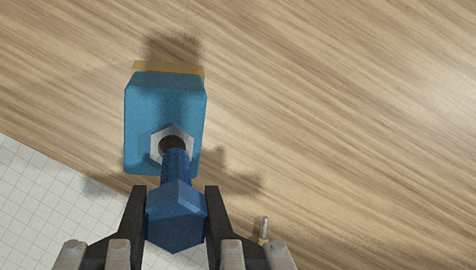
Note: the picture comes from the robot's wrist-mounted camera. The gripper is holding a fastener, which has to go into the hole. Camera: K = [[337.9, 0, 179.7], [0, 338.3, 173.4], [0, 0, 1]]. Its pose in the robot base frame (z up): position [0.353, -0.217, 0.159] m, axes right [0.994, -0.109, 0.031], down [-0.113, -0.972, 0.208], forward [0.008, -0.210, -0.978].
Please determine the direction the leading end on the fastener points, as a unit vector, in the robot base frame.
[0.05, 0.26, -0.96]
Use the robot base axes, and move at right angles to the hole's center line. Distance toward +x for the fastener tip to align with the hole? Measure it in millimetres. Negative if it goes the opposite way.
-2.5
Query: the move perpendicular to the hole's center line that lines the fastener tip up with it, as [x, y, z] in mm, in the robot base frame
[-2.5, 0.5, 0.0]
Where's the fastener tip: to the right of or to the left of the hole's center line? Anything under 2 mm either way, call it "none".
right
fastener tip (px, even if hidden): [175, 159]
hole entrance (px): [171, 148]
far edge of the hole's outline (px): [171, 160]
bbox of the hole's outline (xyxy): [157, 134, 185, 160]
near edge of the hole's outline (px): [171, 134]
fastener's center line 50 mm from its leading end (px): [175, 207]
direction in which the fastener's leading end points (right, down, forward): [-0.01, -0.46, 0.89]
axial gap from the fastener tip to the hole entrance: 16.6 mm
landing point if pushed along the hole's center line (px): [175, 148]
